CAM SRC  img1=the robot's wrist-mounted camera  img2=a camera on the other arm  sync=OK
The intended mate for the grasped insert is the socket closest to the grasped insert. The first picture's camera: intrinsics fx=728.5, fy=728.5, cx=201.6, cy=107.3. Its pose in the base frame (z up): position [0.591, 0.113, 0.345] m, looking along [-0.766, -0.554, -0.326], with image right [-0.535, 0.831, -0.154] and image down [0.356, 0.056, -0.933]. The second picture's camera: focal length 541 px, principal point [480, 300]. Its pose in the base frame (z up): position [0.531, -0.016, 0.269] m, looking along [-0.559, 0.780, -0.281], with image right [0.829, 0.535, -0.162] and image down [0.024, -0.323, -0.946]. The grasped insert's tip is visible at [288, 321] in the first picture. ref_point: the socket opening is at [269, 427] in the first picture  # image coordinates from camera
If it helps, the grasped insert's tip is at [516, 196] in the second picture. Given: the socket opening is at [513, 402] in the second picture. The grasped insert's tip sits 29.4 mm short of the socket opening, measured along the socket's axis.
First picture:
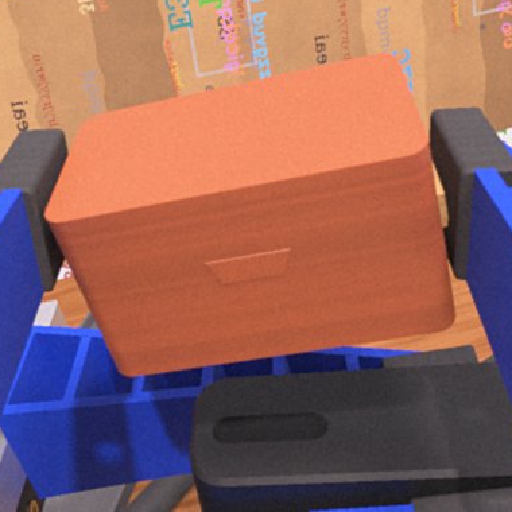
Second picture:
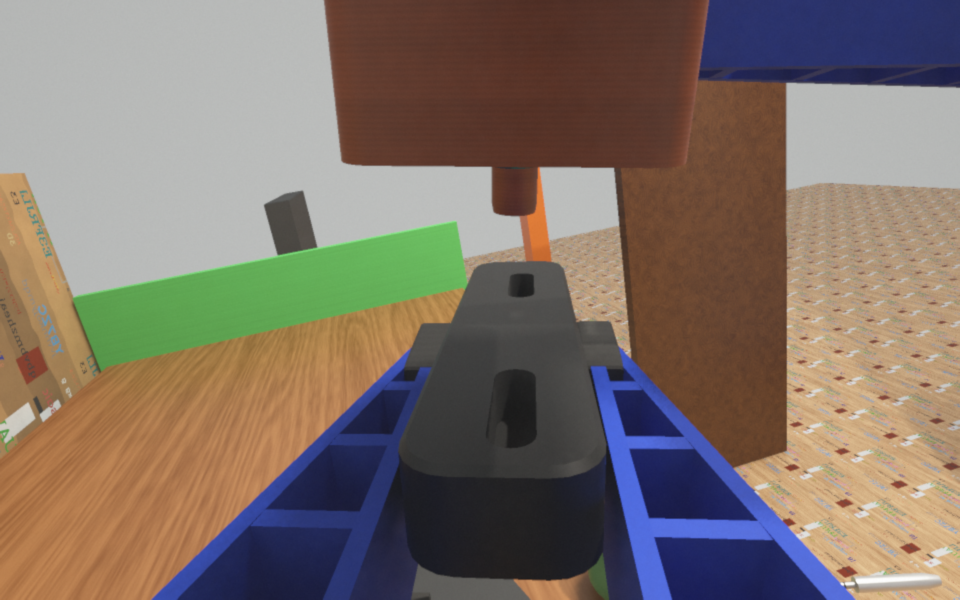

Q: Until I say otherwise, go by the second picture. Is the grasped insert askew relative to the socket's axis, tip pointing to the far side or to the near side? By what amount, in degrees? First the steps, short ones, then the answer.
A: If it were straight, the grasped insert would be seen about 84° from end-on
It's seen about 77° from end-on
Its rear end leans 84 - 77 = 7° to the near side, so its tip points to the far side
So: far side, 7°
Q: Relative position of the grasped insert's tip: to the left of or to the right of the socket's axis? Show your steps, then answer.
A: Tip at [516, 196], socket at [513, 402]
Gap along the axis ≈ 29.4 mm
Pushed straight in, it lands at [520, 382]
Its miss has a component of 8.1 px right
Scale that way ≈ 6.51 px/mm
Offset = 8.1 / 6.51 = 1.2 mm
So: right
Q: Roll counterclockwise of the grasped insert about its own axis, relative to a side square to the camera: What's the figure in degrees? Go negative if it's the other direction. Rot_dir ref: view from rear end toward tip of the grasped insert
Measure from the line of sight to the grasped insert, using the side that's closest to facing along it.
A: -2
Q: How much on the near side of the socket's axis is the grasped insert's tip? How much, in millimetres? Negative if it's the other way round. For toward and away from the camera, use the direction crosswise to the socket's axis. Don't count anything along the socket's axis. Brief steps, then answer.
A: The second picture: tip at [516, 196], socket at [513, 402]
The first picture: tip at [288, 321], socket at [269, 427]
Let g be the gap along the axis, d the offset away from the second picture's camera, and s the offset to the right in the second picture
s ≈ 1.2 mm
In the second picture it looks 29.3 mm out along the axis: 0.89 g + 0.46 d = 29.3
In the first picture it looks 6.7 mm across the axis (right is positive): 1.0 d - 0.09 s = 6.7
Solving: g = 29.4 mm, d = 6.8 mm
So: -6.8
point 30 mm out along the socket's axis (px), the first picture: [251, 318]
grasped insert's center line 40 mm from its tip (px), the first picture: [234, 147]
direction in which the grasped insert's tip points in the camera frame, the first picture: [0.27, 0.85, 0.46]
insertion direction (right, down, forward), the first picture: [0.16, 0.89, 0.43]
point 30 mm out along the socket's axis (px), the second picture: [507, 198]
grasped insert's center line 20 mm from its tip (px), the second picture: [519, 43]
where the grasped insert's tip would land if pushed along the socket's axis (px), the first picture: [302, 430]
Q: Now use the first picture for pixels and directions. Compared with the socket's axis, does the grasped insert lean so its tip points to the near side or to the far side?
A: far side
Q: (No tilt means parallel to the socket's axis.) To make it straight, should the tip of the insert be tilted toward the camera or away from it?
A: The tip should be tilted 2° toward the camera.
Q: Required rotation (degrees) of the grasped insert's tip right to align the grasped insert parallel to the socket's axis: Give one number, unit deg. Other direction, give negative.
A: -7
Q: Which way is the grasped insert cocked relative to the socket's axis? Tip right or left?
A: right
